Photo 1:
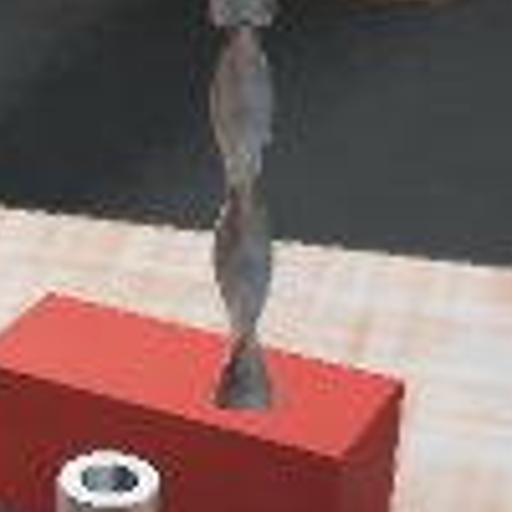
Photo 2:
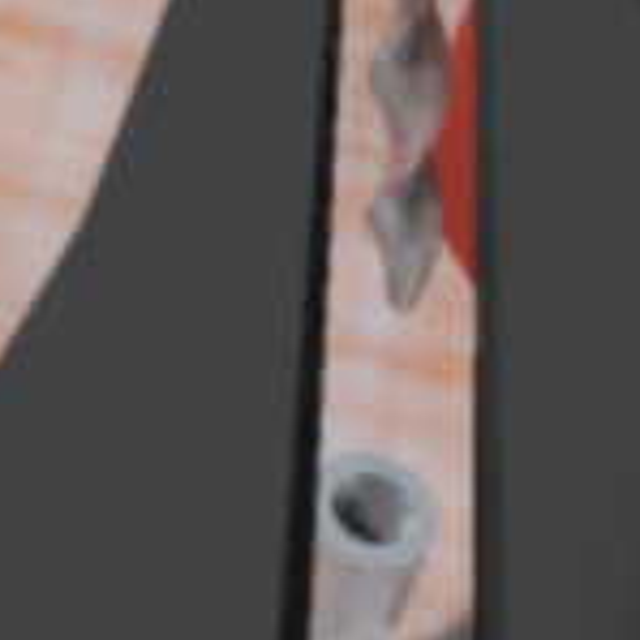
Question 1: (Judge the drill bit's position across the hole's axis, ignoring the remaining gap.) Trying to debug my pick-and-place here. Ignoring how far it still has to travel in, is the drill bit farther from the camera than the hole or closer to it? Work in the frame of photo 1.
Closer

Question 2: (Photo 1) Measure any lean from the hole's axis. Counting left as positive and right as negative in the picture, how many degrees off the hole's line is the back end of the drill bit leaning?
3°

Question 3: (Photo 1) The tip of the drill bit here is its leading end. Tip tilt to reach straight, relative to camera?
15° away from the camera.

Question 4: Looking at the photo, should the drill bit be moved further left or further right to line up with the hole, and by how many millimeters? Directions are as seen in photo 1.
Further left, 15.1 mm

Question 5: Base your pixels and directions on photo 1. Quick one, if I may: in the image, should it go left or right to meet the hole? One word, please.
left

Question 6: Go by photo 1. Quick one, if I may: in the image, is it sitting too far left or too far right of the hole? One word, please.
right
